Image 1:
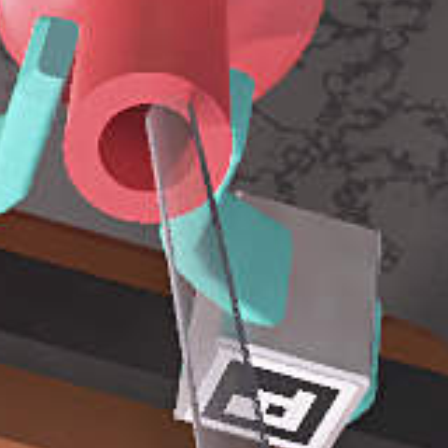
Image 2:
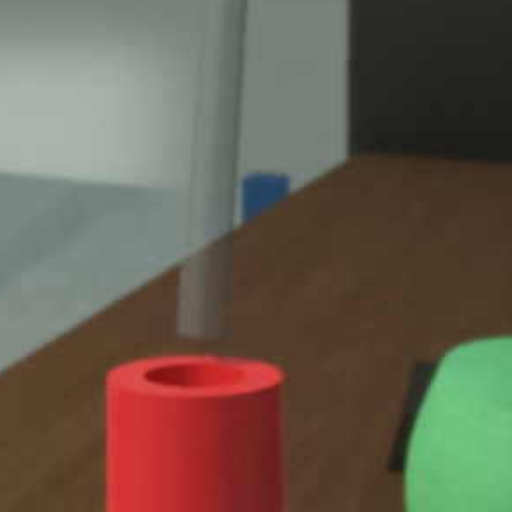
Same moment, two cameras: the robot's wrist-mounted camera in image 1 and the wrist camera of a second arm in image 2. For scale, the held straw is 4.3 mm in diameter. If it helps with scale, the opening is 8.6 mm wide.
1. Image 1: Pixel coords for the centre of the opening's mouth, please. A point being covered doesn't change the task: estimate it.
[148, 148]
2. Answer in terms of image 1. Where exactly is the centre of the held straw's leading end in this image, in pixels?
[171, 120]
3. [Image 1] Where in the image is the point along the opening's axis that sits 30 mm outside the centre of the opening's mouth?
[136, 378]
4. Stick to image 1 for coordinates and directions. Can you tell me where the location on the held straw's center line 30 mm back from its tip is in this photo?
[211, 330]
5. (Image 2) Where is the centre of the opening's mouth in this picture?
[194, 374]
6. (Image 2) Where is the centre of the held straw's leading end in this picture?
[202, 334]
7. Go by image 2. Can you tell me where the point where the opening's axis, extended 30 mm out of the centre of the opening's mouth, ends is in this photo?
[190, 15]
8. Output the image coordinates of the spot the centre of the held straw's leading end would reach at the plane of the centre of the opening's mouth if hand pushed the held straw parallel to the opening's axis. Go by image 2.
[202, 363]
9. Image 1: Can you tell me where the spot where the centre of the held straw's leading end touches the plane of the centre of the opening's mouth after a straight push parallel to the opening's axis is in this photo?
[172, 105]
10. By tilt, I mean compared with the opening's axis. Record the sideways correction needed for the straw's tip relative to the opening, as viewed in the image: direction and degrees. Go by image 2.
Right, 4.8°
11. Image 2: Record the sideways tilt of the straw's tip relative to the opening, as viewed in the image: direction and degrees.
Left, 4.8°
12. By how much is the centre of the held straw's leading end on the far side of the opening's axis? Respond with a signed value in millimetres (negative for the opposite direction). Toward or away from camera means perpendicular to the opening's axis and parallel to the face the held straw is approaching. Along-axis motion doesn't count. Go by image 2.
4.5
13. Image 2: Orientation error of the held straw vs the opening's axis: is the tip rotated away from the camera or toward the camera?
toward
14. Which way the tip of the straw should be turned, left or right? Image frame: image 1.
It should be turned to the right.
